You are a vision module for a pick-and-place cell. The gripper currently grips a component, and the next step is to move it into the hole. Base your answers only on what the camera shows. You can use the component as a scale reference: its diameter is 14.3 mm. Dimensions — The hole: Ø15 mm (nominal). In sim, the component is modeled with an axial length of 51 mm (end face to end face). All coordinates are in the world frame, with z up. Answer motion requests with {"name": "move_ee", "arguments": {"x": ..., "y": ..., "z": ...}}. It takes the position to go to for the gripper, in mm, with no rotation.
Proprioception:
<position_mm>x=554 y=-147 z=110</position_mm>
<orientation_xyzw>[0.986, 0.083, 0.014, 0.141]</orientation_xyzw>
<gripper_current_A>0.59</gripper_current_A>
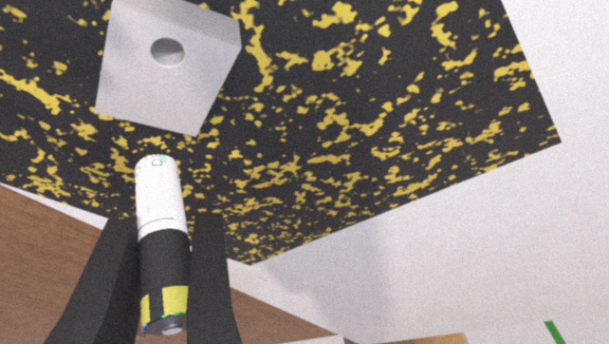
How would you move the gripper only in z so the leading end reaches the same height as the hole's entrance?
{"name": "move_ee", "arguments": {"x": 554, "y": -147, "z": 50}}
